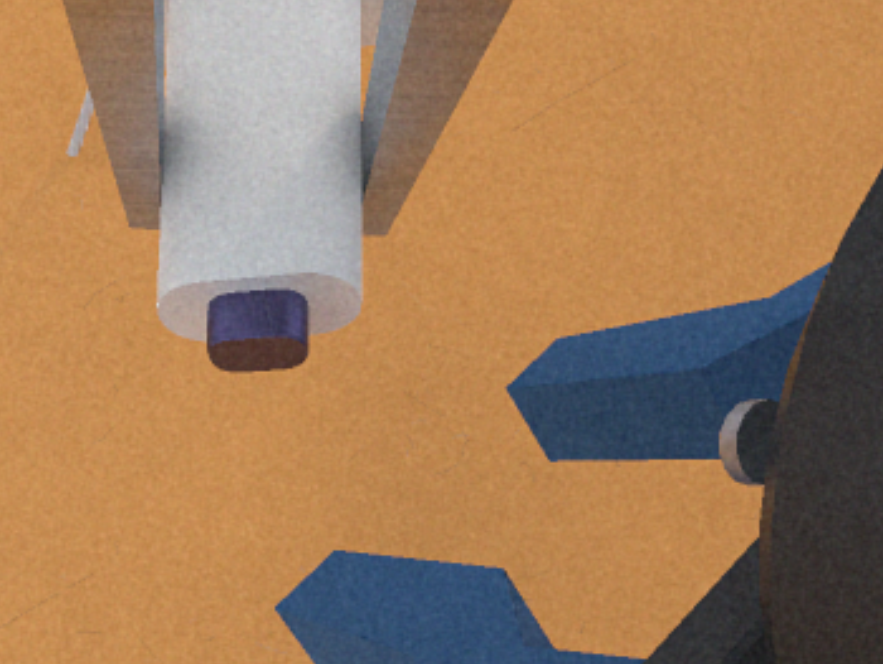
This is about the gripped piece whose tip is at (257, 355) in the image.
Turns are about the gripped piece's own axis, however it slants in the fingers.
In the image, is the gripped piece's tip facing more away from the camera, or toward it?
Toward

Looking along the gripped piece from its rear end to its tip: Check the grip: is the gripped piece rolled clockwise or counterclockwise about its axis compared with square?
Clockwise

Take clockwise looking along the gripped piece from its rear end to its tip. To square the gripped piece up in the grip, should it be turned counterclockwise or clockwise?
Counterclockwise

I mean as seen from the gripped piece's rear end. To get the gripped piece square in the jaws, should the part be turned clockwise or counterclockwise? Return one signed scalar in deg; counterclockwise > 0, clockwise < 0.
+12

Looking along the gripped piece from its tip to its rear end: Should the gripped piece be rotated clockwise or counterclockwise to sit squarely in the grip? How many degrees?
Clockwise, 12°
